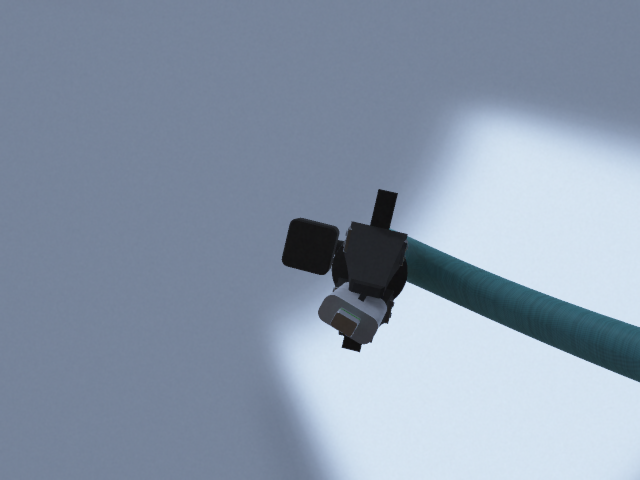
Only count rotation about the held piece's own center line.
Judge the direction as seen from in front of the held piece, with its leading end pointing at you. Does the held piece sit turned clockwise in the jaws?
Yes
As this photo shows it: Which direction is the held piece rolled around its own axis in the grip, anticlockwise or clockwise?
Clockwise
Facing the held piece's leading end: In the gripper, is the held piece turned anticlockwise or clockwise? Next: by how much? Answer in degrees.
Clockwise, 16°
